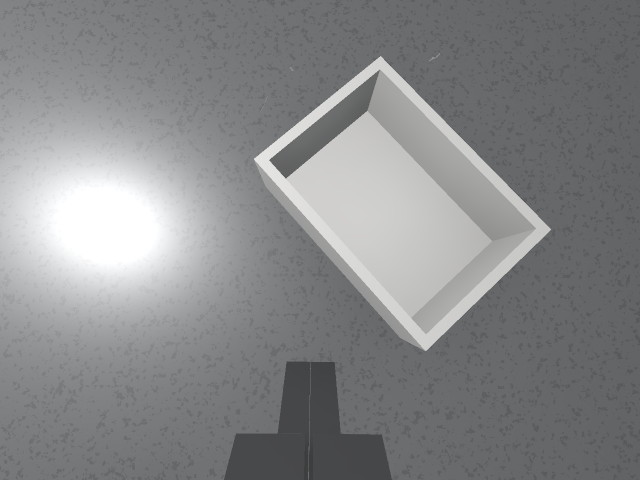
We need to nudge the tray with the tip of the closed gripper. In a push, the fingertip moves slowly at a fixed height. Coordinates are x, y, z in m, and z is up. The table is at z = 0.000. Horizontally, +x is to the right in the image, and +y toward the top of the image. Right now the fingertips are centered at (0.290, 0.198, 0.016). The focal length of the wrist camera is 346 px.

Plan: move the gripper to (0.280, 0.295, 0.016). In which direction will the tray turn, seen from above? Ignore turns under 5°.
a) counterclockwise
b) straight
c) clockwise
c
